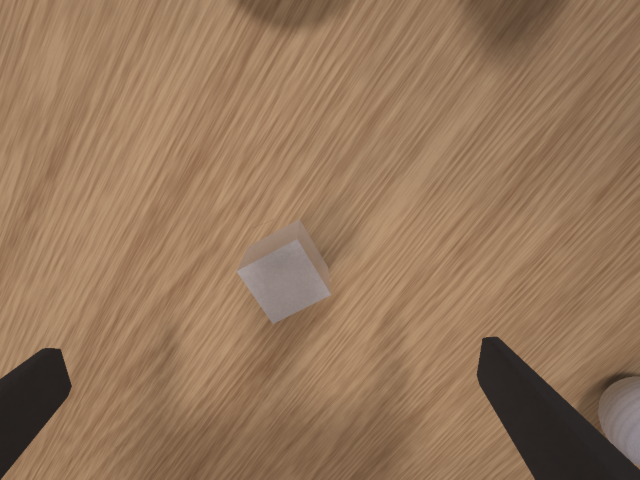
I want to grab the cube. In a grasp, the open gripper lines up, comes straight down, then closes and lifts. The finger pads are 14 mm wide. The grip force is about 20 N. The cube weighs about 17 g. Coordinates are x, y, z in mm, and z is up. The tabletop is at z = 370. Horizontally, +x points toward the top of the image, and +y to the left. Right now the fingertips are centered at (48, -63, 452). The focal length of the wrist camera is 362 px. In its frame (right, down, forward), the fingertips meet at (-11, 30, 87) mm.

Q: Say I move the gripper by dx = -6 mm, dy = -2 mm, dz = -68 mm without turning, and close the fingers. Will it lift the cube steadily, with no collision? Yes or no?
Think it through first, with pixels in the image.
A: Open fingertips: (176, 271) and (411, 266)
Their height above the table: 14 mm
Way in: clear.
The fingers overlap it by 13 mm from their tips.
Width at the pads: 35 mm
Once gripped, the pads press on it head-on.
Weight: about 17 g
Center of mass: (286, 269), 0 mm horizontally from the middle of where it's gripped
The pads can hold that.
Answer: Yes

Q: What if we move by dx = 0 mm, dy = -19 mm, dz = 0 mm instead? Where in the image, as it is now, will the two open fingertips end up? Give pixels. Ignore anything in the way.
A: (149, 367) and (558, 356)

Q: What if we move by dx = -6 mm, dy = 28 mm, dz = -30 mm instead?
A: (42, 321) and (351, 313)

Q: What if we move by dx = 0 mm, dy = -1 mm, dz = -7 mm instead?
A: (89, 349) and (471, 339)
